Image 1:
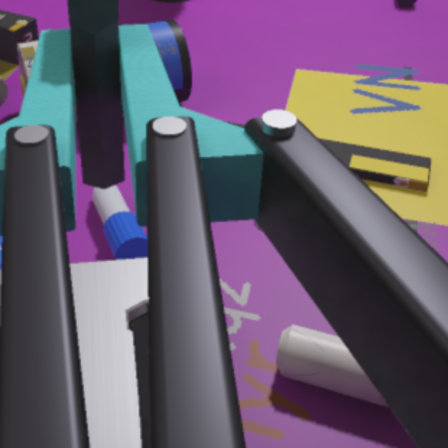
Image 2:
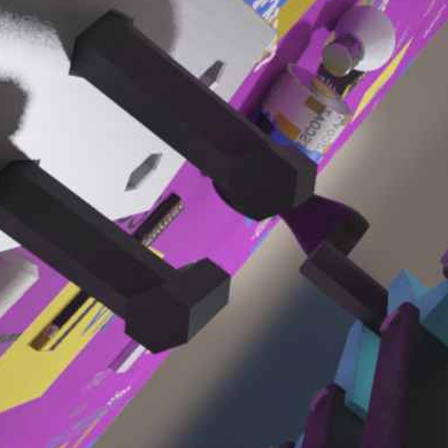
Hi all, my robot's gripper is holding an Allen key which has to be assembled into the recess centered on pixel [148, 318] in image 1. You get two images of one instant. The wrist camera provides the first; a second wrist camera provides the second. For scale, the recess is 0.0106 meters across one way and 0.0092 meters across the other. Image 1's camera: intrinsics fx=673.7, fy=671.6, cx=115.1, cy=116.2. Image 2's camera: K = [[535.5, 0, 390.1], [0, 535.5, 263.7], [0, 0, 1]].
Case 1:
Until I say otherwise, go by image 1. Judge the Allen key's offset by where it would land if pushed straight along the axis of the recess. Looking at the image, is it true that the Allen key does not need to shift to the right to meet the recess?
No
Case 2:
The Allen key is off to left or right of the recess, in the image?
Left
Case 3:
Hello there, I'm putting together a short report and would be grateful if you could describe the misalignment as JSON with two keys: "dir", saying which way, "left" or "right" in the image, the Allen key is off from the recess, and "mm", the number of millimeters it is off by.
{"dir": "left", "mm": 7.7}
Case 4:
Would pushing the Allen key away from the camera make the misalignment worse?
Yes
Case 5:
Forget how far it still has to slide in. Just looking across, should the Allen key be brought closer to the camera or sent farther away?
closer
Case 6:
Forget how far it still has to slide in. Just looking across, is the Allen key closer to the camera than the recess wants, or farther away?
farther away
